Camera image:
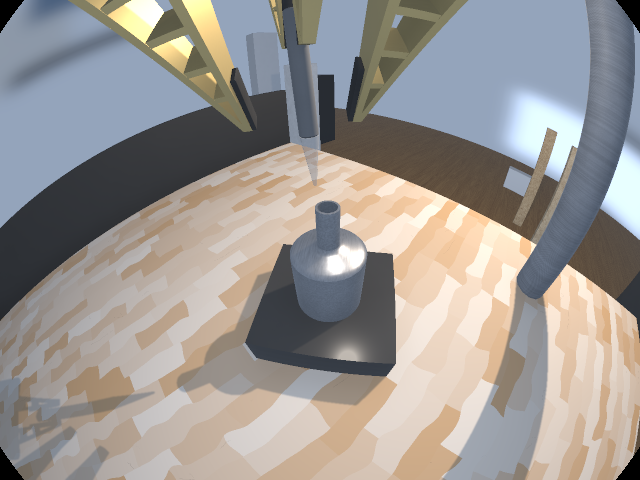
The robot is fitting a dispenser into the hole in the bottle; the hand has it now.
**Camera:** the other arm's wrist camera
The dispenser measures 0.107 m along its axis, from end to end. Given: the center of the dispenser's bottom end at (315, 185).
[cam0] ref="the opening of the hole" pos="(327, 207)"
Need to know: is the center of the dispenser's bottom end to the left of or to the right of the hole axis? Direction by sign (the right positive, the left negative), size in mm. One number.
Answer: -7.6
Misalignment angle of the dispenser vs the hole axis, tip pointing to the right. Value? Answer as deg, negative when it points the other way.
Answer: 3.5
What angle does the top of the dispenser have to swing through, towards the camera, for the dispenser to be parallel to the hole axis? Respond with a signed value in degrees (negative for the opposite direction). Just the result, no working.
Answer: 1.7
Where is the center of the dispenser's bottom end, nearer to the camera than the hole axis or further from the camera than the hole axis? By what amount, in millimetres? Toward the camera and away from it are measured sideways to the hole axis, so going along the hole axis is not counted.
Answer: nearer, 3.3 mm
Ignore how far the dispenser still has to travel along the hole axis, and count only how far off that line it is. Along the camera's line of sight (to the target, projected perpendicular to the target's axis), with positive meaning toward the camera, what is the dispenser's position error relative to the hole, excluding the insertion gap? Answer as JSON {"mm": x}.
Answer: {"mm": 3.3}
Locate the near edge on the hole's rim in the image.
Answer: (328, 213)
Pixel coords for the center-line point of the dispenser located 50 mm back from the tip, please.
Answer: (305, 106)
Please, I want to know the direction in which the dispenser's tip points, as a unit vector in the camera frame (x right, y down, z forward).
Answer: [0.10, 0.76, 0.64]
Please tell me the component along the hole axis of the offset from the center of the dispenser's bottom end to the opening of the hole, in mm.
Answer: 19.3 mm
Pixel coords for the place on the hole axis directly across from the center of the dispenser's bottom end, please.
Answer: (327, 182)
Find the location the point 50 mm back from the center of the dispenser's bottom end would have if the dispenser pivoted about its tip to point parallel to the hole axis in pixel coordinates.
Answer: (311, 105)
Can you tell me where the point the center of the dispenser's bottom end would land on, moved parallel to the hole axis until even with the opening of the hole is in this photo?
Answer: (316, 210)
